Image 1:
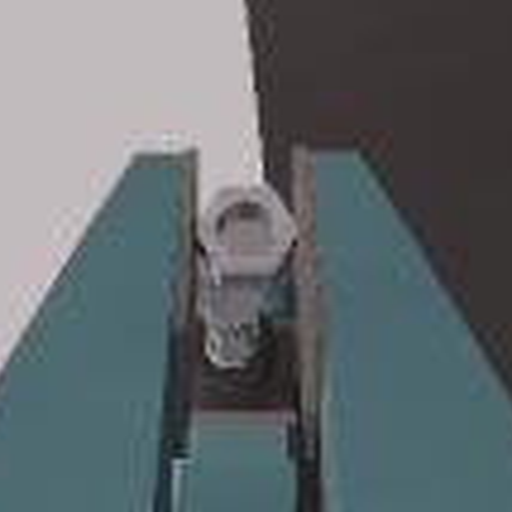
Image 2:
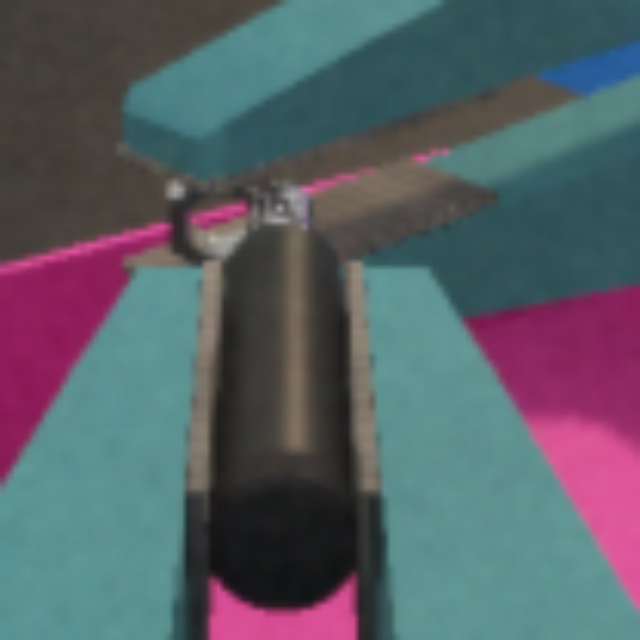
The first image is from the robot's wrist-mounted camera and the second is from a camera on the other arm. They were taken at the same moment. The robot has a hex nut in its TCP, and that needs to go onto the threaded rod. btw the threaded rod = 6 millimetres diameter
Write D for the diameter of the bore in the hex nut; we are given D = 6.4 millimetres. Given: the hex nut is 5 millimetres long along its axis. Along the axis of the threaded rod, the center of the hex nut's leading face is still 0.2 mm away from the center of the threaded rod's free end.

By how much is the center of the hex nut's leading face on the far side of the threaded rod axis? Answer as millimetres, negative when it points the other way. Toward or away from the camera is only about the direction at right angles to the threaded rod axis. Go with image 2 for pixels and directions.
1.8
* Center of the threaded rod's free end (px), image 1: (232, 301)
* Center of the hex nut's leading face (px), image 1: (246, 246)
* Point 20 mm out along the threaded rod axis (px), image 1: (233, 233)
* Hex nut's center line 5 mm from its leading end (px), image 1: (246, 229)
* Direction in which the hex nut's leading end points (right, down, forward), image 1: [0.00, 0.39, 0.92]
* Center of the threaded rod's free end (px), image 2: (283, 211)
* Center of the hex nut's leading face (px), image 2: (219, 225)
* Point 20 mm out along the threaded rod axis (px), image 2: (284, 138)
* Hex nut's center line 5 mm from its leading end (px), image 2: (221, 205)
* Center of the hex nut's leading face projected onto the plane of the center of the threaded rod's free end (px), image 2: (219, 226)
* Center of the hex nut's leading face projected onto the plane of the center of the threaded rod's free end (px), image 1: (246, 247)
